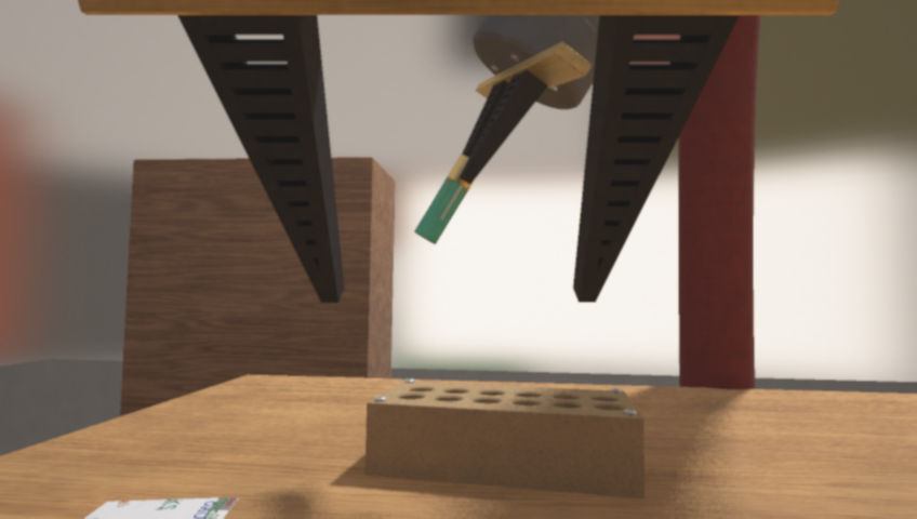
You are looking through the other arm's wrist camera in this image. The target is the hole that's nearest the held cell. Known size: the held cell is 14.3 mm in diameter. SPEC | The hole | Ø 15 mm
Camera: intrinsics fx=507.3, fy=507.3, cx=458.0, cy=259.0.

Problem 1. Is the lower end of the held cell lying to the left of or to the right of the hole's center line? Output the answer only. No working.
Right
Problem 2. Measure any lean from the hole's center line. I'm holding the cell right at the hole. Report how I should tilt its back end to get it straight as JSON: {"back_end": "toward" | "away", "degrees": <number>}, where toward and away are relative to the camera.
{"back_end": "away", "degrees": 9}
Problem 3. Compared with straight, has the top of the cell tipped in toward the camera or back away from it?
It has tipped 9 degrees in toward the camera.
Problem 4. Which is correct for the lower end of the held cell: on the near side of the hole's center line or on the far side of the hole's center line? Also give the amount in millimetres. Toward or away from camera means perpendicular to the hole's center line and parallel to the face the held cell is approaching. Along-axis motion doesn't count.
Unclear from this view: somewhere between 11 mm to the near side and 1 mm to the far side. I'd look again from closer, or from another side.
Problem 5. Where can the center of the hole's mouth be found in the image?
(410, 396)
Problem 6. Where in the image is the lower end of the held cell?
(424, 238)
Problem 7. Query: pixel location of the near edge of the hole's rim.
(410, 399)
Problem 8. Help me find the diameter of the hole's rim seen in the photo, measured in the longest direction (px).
27
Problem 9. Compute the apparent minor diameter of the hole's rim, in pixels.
6
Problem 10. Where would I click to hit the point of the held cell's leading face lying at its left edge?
(413, 231)
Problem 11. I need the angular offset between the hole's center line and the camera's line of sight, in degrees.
78
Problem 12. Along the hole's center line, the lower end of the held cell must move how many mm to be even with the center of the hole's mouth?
87 mm
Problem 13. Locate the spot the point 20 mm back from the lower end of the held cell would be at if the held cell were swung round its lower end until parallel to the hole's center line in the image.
(425, 202)
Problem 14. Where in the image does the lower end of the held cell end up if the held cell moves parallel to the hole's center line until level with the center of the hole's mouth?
(421, 397)
